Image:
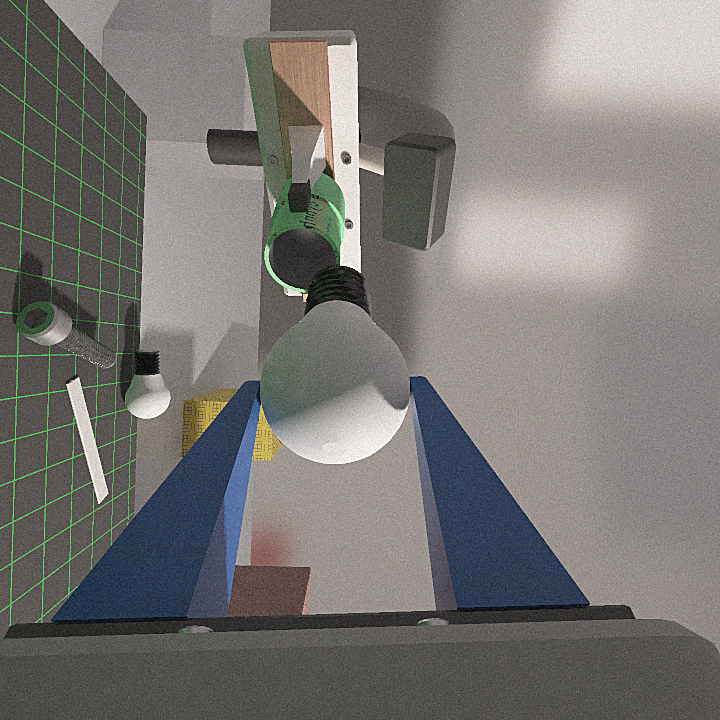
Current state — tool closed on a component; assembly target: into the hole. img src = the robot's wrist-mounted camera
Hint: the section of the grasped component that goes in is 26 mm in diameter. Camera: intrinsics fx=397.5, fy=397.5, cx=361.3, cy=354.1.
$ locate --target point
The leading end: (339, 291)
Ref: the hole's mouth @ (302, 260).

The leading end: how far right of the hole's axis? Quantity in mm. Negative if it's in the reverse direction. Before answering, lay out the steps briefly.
Leading end at (339, 291), hole at (302, 260)
Gap along the axis ≈ 1.2 mm
Pushed straight in, it lands at (339, 289)
Its miss has a component of 39.3 px right
Scale that way ≈ 2.48 px/mm
Offset = 39.3 / 2.48 = 15.8 mm
Final answer: 15.8
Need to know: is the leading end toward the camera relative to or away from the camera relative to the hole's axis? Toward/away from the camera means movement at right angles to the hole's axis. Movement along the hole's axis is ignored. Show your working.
Leading end at (339, 291), hole at (302, 260)
Gap along the axis ≈ 1.2 mm
Pushed straight in, it lands at (339, 289)
Its miss has a component of 24.4 px away from the camera
Scale that way ≈ 2.15 px/mm
Offset = 24.4 / 2.15 = 11.3 mm
Final answer: Away
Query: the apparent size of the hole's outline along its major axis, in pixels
68
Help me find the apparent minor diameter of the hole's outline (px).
59
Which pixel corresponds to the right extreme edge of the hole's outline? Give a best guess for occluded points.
(335, 264)
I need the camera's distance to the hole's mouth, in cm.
16.3 cm
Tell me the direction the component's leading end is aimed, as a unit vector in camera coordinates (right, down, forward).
[-0.02, -0.67, 0.74]
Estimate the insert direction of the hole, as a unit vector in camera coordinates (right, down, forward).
[-0.02, -0.67, 0.74]
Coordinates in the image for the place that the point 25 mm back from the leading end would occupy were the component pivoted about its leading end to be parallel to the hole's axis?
(337, 328)
